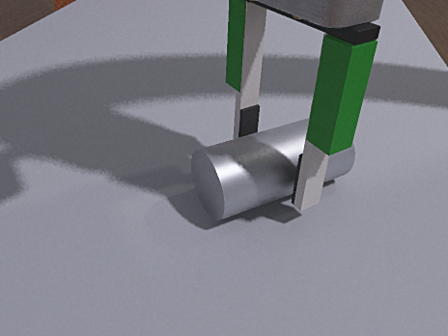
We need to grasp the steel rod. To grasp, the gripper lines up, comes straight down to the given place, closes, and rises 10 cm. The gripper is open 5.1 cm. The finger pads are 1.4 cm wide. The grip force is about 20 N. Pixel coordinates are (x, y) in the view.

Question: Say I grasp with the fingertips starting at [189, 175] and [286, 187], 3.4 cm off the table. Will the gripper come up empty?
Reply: Yes.
